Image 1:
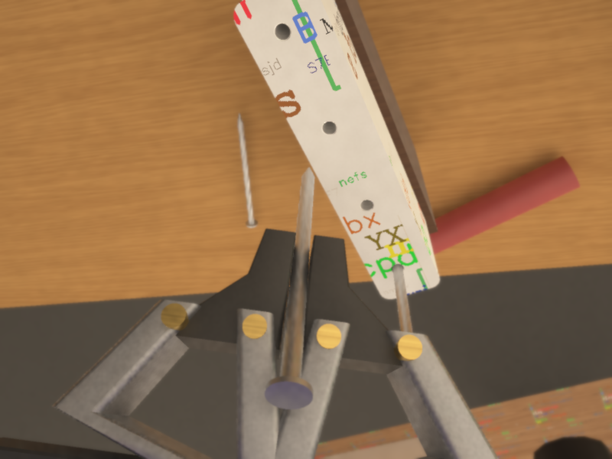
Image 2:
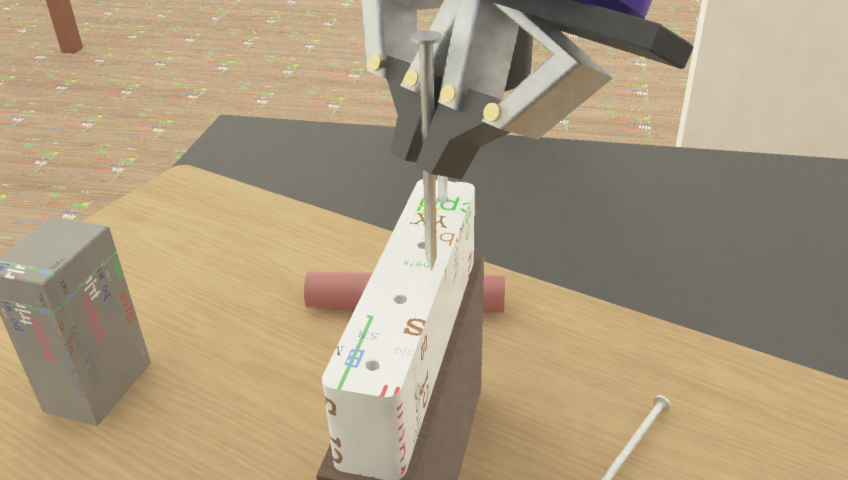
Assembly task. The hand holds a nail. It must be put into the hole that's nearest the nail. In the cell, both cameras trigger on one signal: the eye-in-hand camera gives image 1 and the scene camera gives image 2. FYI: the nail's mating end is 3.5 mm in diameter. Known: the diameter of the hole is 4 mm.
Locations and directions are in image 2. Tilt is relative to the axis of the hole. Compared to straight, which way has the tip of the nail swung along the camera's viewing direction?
Toward the camera
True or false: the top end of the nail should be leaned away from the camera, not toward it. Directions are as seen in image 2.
False
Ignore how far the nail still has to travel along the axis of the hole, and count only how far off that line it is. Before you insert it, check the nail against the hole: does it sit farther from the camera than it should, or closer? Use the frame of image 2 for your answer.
Farther
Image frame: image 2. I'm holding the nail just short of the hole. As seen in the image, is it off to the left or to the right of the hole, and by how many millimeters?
To the right, 9.7 mm
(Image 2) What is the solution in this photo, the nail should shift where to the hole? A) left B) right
A
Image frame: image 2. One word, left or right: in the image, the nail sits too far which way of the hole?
right
